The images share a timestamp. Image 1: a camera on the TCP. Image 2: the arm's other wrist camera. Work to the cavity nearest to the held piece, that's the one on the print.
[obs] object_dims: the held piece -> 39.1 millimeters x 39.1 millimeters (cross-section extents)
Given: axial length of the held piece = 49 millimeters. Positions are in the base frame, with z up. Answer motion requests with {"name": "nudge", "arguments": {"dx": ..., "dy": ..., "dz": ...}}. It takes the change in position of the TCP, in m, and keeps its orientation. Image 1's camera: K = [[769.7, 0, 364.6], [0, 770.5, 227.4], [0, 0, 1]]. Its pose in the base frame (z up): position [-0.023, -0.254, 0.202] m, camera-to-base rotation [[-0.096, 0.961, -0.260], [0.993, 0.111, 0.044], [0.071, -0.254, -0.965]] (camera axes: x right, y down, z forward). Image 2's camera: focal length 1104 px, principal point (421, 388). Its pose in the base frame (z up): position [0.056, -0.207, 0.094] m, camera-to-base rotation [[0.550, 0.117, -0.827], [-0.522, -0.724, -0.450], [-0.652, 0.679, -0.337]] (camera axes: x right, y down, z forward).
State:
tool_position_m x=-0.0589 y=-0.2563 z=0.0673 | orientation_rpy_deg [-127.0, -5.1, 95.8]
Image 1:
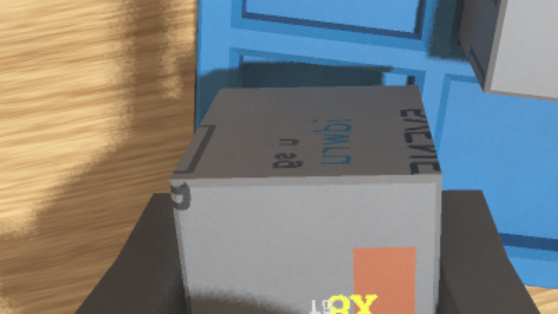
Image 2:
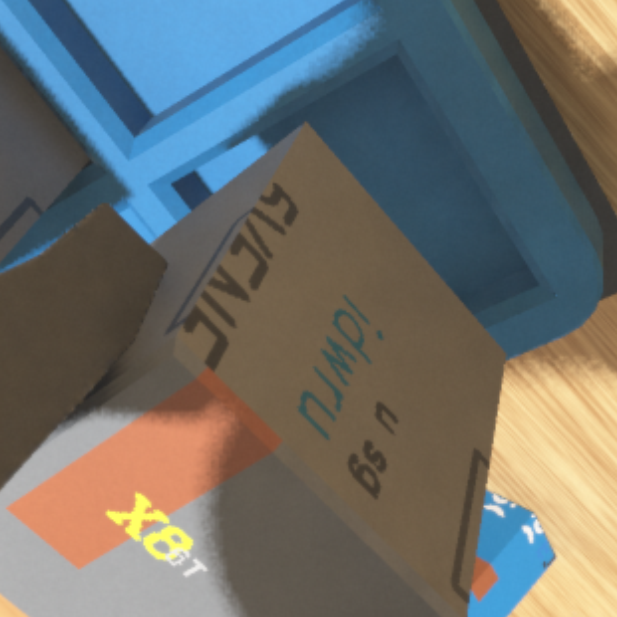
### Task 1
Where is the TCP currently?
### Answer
x=-0.0589 y=-0.2563 z=0.0673
